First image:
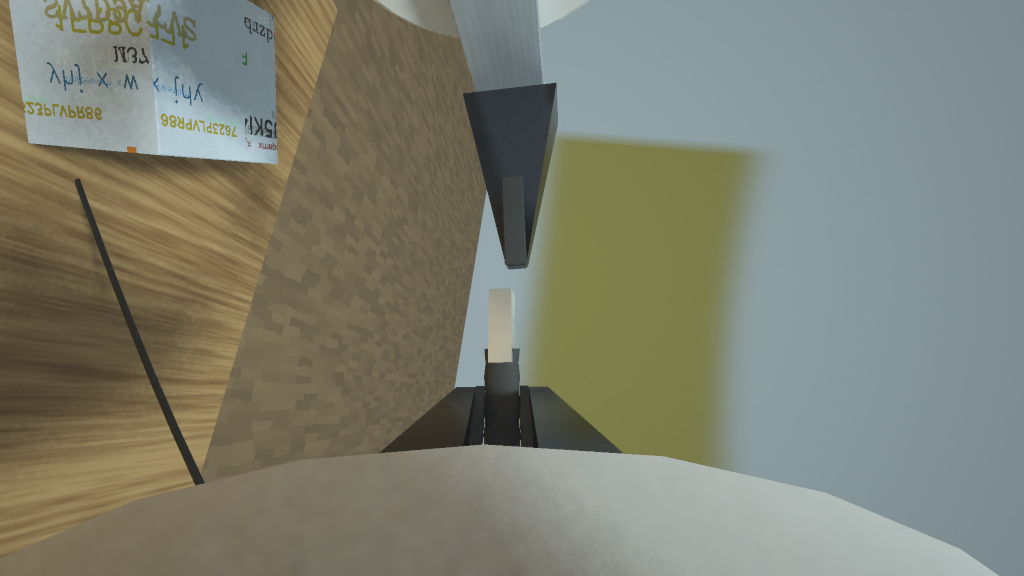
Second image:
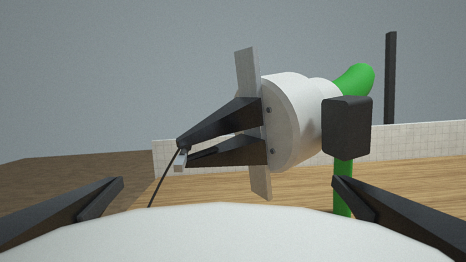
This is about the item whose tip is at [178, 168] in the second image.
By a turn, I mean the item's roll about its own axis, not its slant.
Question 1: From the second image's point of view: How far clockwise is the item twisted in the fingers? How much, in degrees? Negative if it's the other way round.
9.7
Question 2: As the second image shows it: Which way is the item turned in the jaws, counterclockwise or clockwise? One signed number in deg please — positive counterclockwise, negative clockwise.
-9.7
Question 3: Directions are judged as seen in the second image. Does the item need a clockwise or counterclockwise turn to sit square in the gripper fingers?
counterclockwise
